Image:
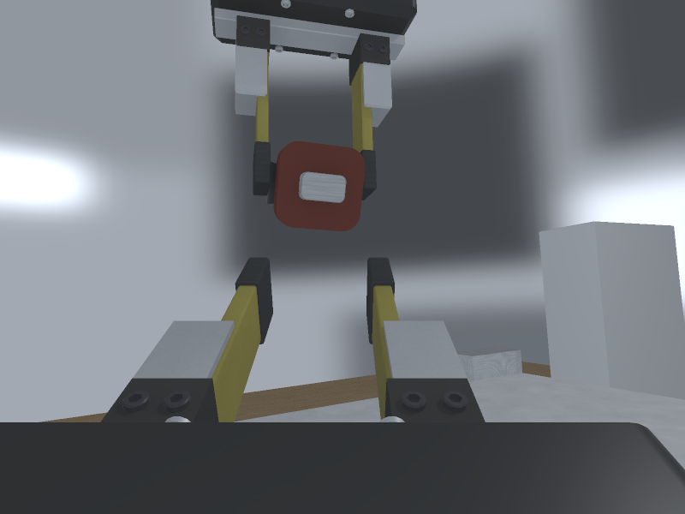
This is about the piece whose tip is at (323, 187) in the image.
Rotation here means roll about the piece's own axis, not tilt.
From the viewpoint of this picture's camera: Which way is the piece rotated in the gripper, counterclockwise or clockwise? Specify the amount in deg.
3 degrees clockwise

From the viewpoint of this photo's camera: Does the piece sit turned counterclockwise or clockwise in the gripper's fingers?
Clockwise
